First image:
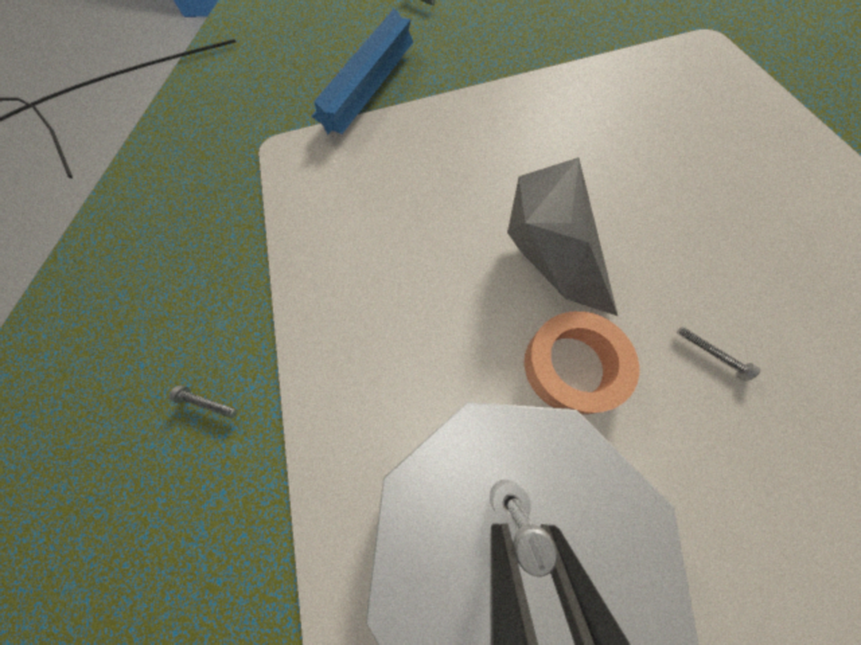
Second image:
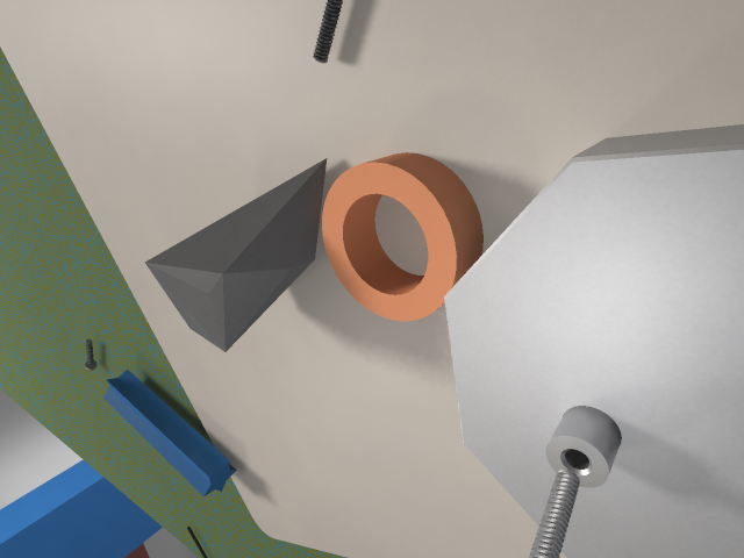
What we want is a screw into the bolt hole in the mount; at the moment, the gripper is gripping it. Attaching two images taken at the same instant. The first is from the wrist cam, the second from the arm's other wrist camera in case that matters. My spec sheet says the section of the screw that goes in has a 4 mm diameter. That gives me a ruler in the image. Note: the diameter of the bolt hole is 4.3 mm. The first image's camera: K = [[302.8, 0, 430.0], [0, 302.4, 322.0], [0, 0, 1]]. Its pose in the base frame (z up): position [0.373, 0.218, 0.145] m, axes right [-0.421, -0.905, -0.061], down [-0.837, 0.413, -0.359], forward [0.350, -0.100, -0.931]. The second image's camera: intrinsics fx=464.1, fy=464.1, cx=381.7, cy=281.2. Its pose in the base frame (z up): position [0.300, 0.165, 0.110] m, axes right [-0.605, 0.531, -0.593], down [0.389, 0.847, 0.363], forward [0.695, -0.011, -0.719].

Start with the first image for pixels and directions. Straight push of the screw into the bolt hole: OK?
No. Swing the screw's rear end 4° right and 4° up in the image, pivoting on its leading end. Then slide it straight in.
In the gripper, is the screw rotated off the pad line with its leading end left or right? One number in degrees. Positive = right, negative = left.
7
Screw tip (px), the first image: (514, 506)
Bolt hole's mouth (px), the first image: (512, 504)
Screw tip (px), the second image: (568, 477)
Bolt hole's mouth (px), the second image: (576, 461)
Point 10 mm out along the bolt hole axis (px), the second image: (558, 501)
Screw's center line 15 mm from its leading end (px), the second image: (545, 552)
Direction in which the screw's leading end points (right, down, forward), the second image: [0.52, -0.43, 0.74]
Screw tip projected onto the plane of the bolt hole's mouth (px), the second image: (575, 461)
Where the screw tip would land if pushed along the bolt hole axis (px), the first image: (512, 503)
